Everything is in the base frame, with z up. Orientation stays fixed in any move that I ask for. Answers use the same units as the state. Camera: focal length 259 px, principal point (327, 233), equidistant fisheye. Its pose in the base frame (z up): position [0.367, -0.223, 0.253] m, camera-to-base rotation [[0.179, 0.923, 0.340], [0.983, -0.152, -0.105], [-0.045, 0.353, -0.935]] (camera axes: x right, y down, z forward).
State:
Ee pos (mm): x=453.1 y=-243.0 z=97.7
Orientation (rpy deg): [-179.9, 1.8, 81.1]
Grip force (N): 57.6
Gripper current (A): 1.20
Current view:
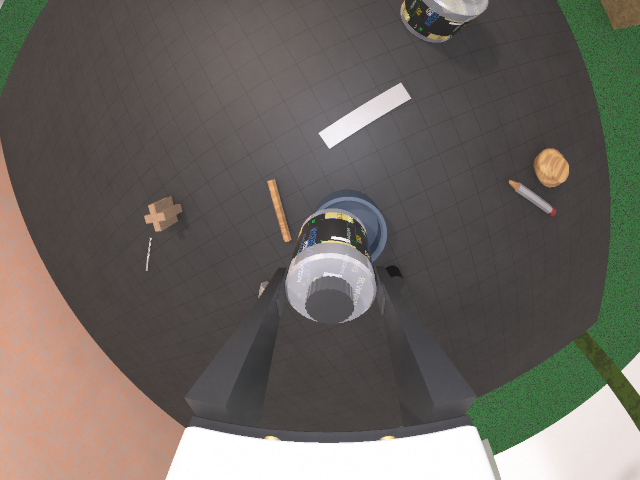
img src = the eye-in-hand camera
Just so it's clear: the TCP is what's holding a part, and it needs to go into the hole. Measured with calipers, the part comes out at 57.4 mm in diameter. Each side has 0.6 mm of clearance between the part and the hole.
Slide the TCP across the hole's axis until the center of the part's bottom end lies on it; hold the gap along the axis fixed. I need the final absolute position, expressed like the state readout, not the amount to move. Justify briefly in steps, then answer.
Now at x=453.1 y=-243.0 z=97.7
Move by x=1.1 y=12.6 z=0.0
x: 453.1 + 1.1 = 454.2
y: -243.0 + 12.6 = -230.4
z: 97.7 + 0.0 = 97.7
So: x=454.2 y=-230.4 z=97.7
